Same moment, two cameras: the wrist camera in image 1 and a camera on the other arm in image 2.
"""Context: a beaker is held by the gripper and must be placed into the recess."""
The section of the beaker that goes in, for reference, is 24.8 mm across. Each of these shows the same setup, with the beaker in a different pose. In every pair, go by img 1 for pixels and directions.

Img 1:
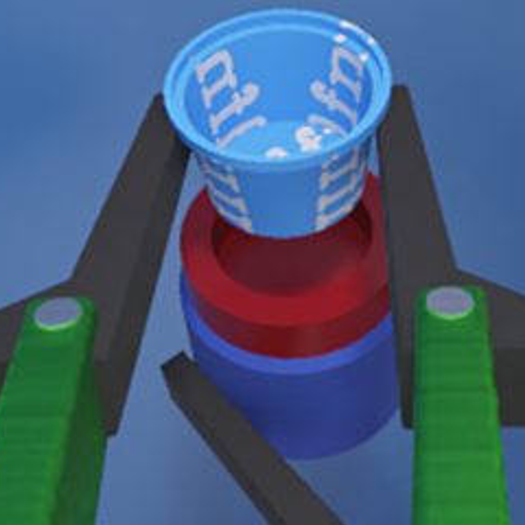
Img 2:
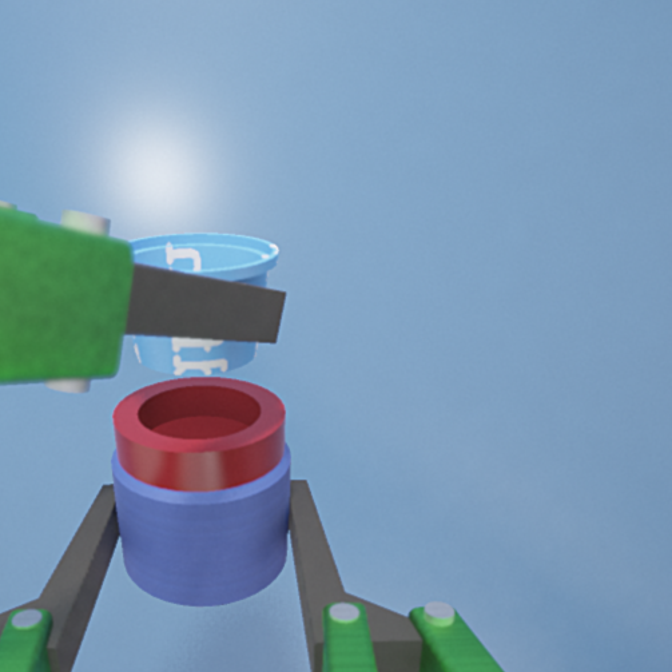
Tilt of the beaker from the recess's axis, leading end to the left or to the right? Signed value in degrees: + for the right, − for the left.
0
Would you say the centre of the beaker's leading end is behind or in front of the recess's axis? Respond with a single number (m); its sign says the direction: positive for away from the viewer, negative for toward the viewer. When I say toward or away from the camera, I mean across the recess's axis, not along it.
0.000
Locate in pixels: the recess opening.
x=291, y=230
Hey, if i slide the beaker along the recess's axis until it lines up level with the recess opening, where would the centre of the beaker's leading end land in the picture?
x=291, y=230
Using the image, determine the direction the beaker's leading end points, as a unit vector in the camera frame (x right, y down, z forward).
[0.05, 0.74, 0.67]

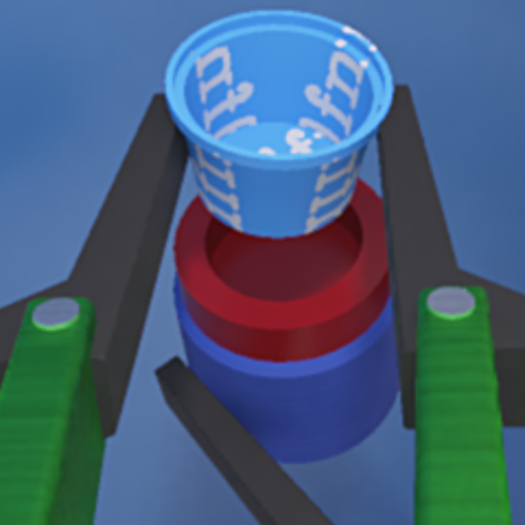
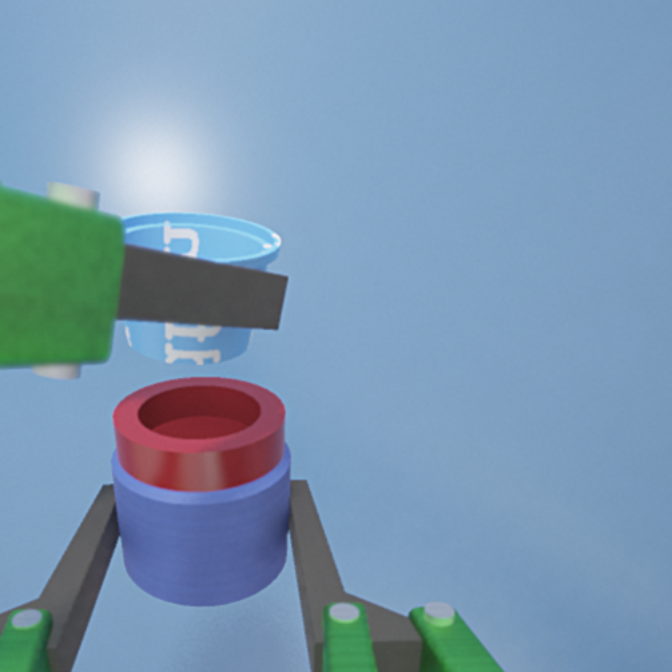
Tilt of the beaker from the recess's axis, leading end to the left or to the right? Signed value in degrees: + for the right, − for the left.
-6
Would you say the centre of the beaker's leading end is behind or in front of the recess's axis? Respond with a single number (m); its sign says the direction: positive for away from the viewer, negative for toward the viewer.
-0.002
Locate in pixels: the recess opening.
x=283, y=236
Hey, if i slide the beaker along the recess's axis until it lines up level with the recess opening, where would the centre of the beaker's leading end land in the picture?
x=282, y=246
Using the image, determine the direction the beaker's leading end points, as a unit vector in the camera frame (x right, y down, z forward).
[-0.05, 0.75, 0.66]

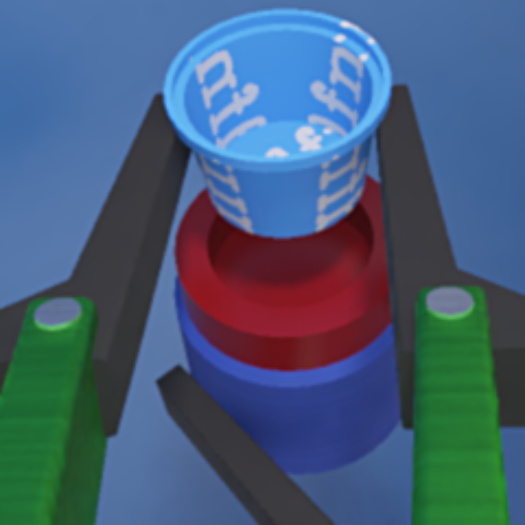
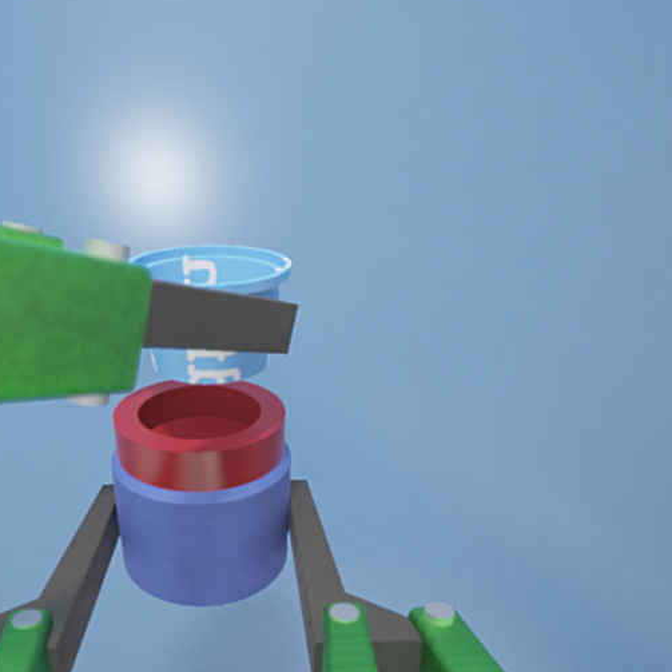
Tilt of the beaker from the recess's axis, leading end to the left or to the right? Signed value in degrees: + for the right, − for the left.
0
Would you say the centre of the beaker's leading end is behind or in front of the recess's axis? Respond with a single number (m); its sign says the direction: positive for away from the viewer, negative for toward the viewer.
0.004
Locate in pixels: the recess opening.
x=290, y=238
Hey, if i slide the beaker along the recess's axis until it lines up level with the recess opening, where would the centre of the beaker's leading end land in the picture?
x=290, y=218
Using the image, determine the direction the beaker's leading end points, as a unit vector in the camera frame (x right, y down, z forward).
[0.05, 0.74, 0.67]

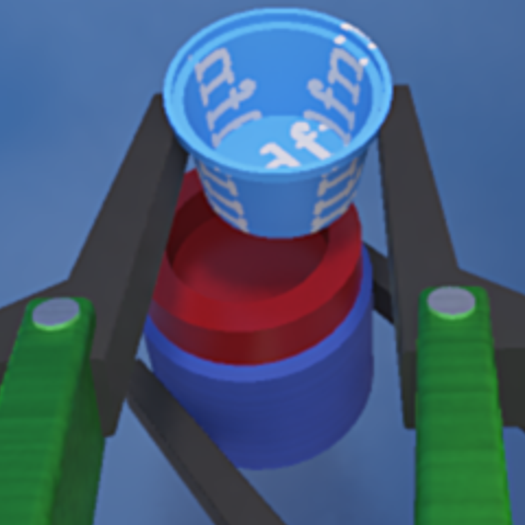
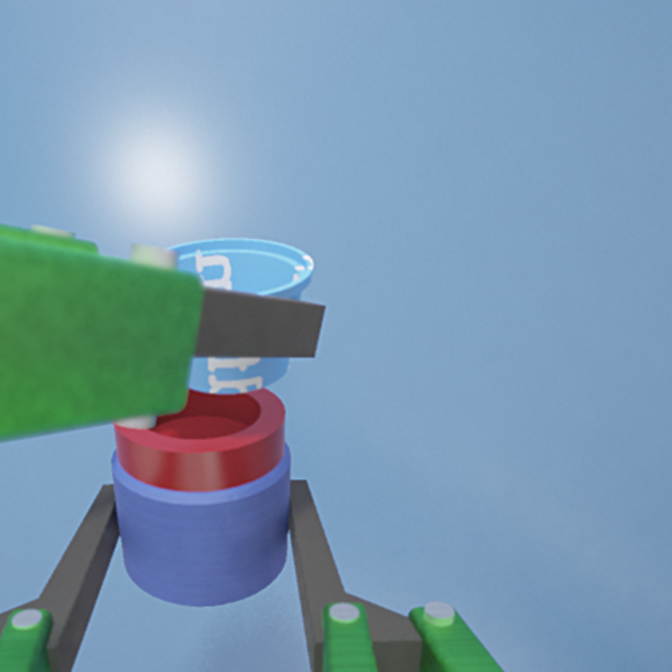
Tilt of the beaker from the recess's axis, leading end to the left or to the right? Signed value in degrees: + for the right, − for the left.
-2
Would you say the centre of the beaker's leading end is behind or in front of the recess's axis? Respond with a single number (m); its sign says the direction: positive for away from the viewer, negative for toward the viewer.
0.002
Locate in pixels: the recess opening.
x=247, y=235
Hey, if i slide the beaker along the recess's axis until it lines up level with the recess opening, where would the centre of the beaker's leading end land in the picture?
x=286, y=221
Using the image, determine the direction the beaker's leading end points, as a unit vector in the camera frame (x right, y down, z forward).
[0.01, 0.69, 0.73]

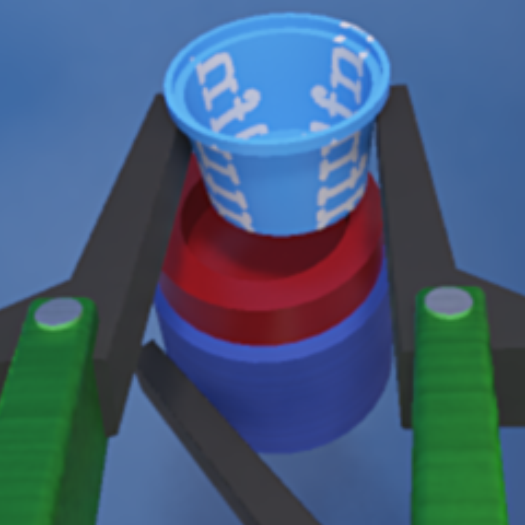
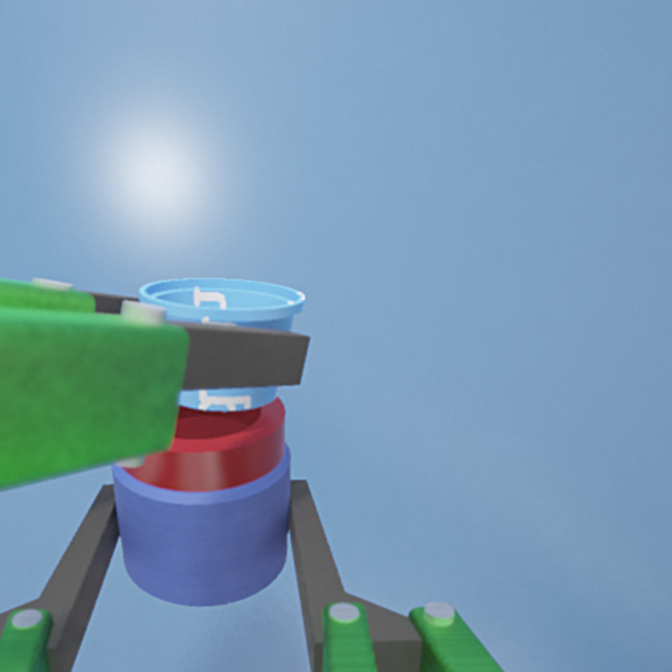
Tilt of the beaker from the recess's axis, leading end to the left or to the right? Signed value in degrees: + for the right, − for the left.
0
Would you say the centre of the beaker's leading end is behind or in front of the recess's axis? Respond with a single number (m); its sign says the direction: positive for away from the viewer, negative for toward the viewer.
0.002
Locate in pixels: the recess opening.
x=265, y=212
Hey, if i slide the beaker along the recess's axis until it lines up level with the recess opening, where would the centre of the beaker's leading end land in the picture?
x=289, y=201
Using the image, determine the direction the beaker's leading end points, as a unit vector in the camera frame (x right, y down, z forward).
[0.07, 0.81, 0.58]
